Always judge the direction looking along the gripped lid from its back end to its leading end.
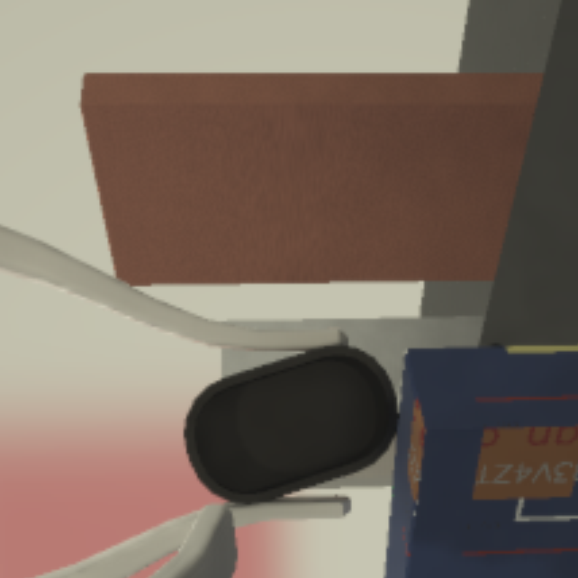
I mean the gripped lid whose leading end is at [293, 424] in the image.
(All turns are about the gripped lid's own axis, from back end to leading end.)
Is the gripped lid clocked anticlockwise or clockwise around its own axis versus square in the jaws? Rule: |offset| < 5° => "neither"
clockwise
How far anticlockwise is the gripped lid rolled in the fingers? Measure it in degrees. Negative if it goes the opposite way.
-16
